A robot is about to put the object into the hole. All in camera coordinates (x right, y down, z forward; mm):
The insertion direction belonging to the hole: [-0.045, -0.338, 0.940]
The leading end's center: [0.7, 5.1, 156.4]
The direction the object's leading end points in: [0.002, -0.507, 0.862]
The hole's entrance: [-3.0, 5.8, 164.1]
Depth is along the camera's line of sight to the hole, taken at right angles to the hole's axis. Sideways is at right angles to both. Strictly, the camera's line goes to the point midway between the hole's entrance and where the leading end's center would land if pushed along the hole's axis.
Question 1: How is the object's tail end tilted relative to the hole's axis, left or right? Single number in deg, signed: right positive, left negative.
-4
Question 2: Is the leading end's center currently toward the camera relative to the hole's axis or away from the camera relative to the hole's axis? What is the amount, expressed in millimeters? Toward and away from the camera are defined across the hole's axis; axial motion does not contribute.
toward, 3.0 mm
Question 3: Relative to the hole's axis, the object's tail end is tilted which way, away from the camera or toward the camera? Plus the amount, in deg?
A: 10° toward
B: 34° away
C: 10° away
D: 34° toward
C
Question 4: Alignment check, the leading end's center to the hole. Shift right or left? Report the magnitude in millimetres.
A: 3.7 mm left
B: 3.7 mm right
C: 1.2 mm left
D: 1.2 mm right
A
